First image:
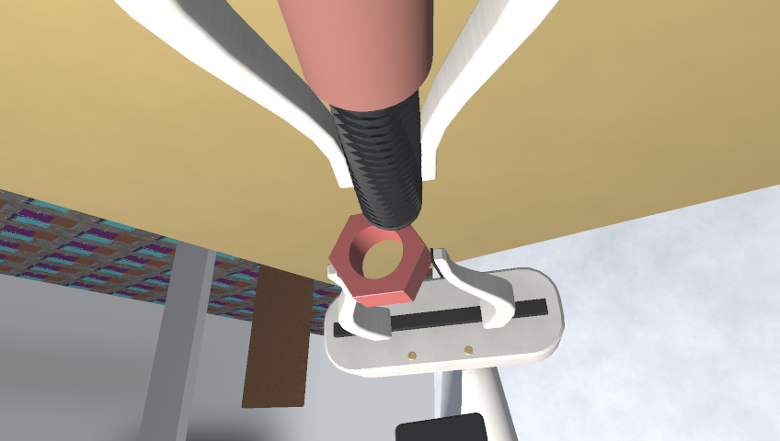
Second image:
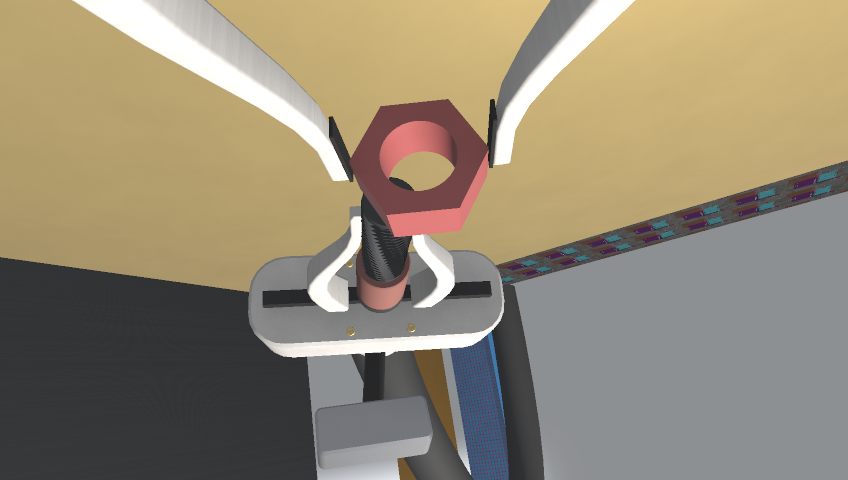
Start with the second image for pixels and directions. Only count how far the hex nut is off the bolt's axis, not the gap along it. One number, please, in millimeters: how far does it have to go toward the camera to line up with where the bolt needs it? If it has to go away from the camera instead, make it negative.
-5 mm
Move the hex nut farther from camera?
Yes
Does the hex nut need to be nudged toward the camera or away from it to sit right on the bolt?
Away from it
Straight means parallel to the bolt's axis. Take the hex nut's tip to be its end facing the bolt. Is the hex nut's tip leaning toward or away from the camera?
It's leaning away from the camera.
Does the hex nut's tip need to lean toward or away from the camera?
It needs to lean toward the camera.
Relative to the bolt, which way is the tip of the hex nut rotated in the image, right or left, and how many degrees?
Right, 10 degrees
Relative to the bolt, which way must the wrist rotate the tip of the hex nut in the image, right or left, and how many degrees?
Left, 10 degrees
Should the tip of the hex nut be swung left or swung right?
It should be swung left.
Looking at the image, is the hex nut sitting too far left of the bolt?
No
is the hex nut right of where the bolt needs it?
yes
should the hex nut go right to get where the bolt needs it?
no
